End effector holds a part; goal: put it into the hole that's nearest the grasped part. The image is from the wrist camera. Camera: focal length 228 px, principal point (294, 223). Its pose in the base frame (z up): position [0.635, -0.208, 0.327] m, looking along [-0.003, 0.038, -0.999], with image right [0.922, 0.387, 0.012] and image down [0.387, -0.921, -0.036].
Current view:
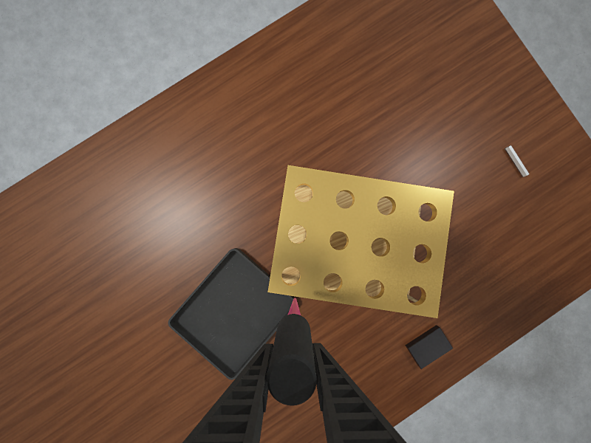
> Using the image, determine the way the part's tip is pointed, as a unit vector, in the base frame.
[0.03, 0.01, -1.00]

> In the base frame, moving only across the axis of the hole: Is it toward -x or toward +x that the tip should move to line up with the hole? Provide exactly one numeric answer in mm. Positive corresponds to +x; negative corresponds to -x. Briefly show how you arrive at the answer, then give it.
Move to the right ≈ -2.9 mm, along [0.92, 0.39, 0.00]
Move toward the bottom of the picture ≈ -11.5 mm, along [0.39, -0.92, 0.00]
x: -2.9 × 0.92 + -11.5 × 0.39 = -7.2 mm
=> -7.2

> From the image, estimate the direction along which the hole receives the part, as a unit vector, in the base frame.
[0.00, 0.00, -1.00]

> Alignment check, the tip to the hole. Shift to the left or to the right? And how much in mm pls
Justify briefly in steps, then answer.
Tip at (294, 299), hole at (291, 276)
Gap along the axis ≈ 27.1 mm
Pushed straight in, it lands at (294, 290)
Its miss has a component of 3.5 px to the right
Scale that way ≈ 1.18 px/mm
Offset = 3.5 / 1.18 = 3.0 mm
=> 3.0 mm left

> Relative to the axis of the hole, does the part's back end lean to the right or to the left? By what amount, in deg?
2° left

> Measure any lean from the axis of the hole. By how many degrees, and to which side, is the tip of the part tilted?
2° to the right

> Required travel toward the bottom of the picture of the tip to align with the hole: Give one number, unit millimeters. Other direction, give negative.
-11.5

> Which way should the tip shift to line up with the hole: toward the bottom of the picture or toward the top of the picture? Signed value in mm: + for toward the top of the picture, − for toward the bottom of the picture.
11.5
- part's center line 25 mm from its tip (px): (294, 311)
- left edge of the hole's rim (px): (281, 276)
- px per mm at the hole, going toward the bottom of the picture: 1.2
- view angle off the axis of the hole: 11°
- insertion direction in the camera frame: [-0.01, 0.04, 1.00]
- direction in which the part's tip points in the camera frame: [0.02, 0.04, 1.00]
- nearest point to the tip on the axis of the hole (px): (290, 283)
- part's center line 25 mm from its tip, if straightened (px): (295, 311)
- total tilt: 2°
